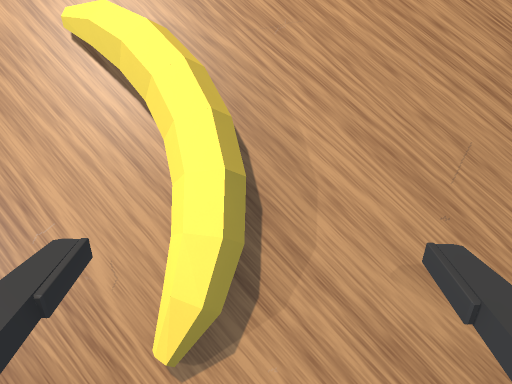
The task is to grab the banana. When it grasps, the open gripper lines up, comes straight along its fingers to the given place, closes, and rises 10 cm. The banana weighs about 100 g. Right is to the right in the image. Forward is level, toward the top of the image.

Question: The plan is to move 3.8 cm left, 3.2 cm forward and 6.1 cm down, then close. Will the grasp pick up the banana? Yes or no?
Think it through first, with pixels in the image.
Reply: Open fingertips: [75, 188] and [266, 191]
Their height above the table: 1.2 cm
Way in: clear.
The fingers overlap it by 2.3 cm from their tips.
Width at the pads: 3.2 cm
Once gripped, the pads press on it about 10° from head-on.
Weight: about 100 g
Center of mass: [175, 136]
The pads can hold that.
Answer: Yes
